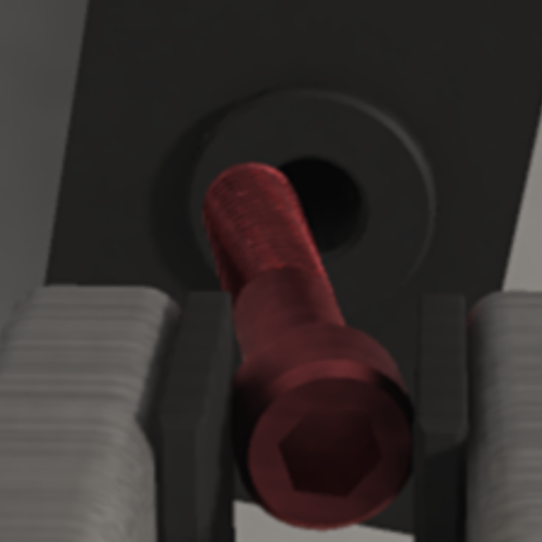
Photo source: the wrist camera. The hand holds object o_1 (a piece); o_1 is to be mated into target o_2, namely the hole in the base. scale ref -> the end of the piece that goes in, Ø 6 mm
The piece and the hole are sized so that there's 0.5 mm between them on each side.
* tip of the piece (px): (248, 205)
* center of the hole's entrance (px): (309, 209)
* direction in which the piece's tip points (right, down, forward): [-0.18, -0.26, 0.95]
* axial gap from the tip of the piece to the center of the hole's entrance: 8.8 mm
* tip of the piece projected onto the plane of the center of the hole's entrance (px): (264, 151)
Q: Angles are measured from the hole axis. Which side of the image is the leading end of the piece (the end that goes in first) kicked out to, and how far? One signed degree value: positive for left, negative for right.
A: 13°
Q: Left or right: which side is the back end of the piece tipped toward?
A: Right
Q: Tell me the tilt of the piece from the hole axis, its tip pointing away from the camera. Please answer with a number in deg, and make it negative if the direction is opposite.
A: +6
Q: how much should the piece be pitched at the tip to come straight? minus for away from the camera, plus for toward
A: +6°
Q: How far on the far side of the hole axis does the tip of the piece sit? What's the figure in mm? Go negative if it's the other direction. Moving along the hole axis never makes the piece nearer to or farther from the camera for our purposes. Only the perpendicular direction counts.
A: -3.2
